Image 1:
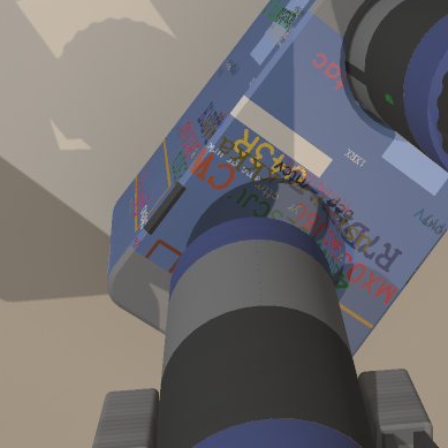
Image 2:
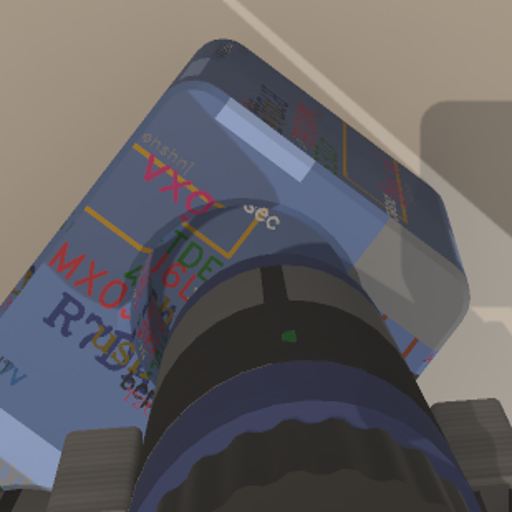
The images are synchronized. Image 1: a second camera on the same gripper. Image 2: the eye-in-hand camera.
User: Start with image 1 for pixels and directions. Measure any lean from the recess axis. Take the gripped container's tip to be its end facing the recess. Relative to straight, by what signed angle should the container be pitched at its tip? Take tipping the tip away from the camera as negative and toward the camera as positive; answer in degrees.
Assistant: -6°

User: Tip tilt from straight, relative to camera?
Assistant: 6° toward the camera.

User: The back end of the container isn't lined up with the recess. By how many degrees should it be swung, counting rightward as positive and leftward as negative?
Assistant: +8°

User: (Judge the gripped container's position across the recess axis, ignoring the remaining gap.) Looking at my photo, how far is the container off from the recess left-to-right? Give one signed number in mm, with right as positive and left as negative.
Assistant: -5.7 mm

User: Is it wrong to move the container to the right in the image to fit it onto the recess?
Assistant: No

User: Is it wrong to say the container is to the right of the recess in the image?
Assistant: Yes

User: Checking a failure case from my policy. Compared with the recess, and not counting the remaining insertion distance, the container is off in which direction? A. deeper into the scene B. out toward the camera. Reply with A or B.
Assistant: B

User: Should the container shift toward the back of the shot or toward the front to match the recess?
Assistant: Toward the back

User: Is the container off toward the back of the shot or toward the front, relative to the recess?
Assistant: Toward the front
